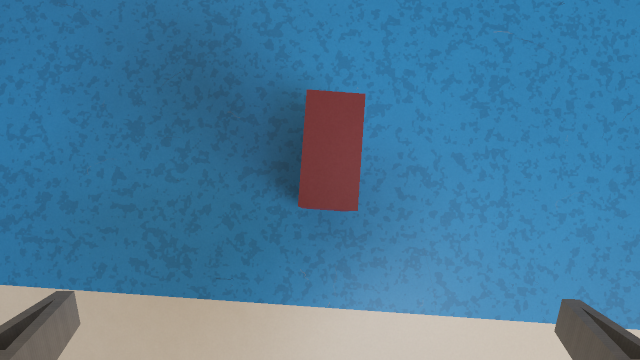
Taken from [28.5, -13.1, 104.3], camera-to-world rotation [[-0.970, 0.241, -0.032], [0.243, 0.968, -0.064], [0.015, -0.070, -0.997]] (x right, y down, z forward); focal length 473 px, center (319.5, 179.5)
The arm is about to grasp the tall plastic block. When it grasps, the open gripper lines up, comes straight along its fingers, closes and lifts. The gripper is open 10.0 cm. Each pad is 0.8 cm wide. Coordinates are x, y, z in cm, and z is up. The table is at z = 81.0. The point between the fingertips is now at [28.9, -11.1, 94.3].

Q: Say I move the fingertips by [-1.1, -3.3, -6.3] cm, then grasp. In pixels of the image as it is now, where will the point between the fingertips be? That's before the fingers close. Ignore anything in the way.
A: [324, 173]

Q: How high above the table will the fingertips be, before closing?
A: 7.1 cm

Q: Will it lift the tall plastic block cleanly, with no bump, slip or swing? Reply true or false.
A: true

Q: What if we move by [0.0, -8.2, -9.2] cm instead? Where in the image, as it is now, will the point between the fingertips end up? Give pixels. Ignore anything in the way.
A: [268, 70]

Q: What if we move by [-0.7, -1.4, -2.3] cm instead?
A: [333, 233]

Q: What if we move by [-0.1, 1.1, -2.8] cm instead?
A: [332, 331]

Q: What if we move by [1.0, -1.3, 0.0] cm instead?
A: [255, 263]

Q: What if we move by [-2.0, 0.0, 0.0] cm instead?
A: [410, 288]

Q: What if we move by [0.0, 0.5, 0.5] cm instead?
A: [326, 342]

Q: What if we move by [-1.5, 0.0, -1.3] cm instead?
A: [381, 283]
